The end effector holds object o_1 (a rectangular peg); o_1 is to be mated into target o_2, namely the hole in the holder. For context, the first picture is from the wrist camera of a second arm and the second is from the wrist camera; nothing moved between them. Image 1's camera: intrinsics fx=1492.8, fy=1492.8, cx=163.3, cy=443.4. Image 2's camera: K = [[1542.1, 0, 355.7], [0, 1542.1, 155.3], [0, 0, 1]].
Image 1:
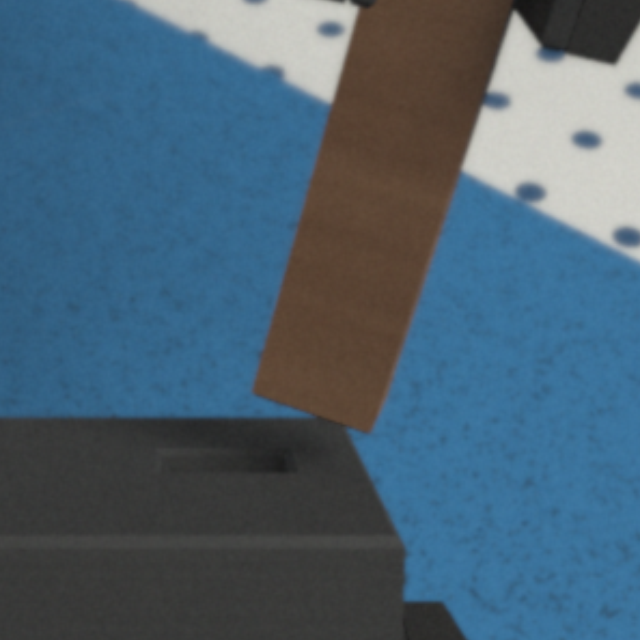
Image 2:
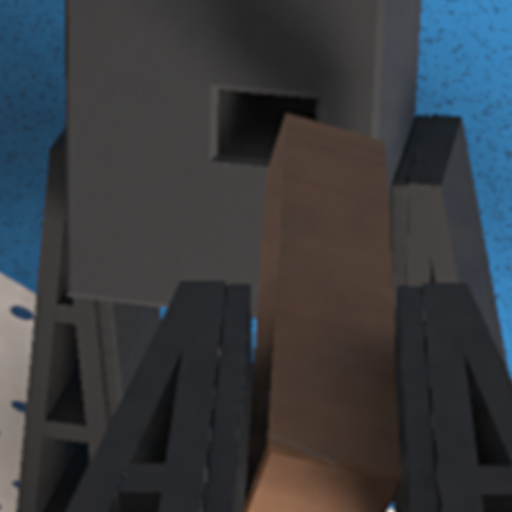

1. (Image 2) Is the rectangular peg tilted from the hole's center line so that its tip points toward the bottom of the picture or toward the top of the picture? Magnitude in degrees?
16° up
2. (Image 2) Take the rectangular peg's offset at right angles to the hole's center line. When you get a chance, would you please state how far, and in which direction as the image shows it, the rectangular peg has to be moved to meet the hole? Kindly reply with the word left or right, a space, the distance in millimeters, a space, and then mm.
left 7.4 mm
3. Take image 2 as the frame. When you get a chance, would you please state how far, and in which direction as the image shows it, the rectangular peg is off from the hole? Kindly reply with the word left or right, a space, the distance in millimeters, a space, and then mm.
right 7.4 mm
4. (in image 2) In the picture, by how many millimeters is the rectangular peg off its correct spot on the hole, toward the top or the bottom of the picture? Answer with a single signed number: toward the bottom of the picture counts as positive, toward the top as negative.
+1.0 mm
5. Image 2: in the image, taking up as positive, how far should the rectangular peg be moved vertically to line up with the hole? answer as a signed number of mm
+1.0 mm
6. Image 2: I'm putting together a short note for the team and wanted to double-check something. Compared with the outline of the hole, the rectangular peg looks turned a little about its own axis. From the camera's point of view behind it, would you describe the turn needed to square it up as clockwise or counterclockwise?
Counterclockwise
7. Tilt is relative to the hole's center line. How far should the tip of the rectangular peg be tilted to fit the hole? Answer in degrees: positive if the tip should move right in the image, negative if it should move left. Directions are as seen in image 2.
+12°
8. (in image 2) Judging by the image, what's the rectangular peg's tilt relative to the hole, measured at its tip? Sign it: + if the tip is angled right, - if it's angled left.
-12°
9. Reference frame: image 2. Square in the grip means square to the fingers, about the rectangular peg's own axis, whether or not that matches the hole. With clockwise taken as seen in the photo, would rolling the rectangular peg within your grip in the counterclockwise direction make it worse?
No
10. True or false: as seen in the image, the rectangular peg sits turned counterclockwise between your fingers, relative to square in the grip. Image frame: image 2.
False
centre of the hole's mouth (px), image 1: [224, 460]
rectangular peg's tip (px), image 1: [318, 400]
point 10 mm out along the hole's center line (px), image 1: [225, 338]
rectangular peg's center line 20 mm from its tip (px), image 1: [390, 165]
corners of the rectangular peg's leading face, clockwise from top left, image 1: [270, 365], [384, 404], [369, 437], [250, 395]
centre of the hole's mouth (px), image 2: [264, 127]
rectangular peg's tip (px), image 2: [325, 153]
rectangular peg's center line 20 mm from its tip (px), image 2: [324, 273]
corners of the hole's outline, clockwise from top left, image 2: [216, 90], [315, 98], [313, 165], [214, 156]
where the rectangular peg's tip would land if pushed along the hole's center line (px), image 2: [336, 140]
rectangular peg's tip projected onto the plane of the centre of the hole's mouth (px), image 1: [316, 462]
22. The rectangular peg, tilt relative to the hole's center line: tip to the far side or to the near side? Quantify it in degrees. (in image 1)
15° to the far side
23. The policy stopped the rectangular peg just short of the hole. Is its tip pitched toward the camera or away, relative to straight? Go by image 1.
Its tip is pitched away from the camera.
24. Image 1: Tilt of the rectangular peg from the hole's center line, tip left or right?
left
